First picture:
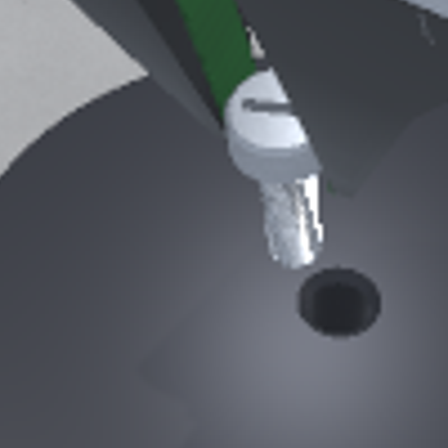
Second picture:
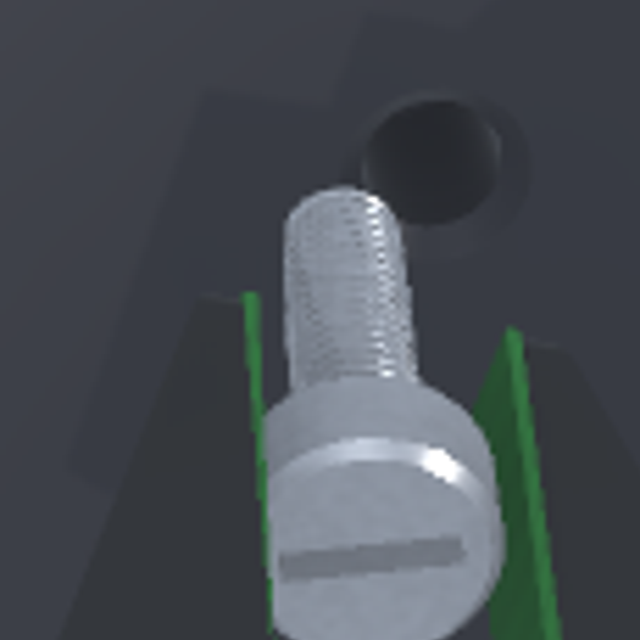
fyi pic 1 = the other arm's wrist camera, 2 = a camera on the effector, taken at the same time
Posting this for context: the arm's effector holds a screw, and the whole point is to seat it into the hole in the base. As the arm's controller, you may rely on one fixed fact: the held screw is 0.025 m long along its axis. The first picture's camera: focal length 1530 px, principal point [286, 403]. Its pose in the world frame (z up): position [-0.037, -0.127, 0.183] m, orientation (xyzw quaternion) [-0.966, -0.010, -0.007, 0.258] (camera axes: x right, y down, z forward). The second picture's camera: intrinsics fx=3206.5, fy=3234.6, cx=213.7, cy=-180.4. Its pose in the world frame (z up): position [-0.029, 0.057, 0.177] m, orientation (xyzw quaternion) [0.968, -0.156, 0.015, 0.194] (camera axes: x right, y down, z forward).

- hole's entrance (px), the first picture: [339, 302]
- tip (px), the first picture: [295, 248]
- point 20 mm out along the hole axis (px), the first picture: [348, 198]
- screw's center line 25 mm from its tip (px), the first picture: [279, 108]
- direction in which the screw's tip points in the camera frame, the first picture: [0.07, 0.47, 0.88]
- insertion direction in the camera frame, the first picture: [-0.02, 0.50, 0.87]
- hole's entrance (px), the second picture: [436, 176]
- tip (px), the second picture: [341, 237]
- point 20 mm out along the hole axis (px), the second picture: [503, 384]
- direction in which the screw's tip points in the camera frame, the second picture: [-0.01, -0.42, 0.91]
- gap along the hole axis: 7 mm
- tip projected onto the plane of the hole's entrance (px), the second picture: [323, 167]
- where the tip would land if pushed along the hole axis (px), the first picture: [294, 283]
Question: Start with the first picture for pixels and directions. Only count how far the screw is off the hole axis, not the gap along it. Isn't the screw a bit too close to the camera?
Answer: No
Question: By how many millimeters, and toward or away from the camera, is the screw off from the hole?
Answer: 2 mm away from the camera.
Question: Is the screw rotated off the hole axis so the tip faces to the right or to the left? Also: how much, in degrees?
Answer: right, 5 degrees
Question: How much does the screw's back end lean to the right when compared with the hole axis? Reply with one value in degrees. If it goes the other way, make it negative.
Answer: -5
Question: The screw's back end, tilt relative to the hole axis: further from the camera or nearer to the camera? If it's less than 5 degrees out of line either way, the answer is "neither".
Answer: neither
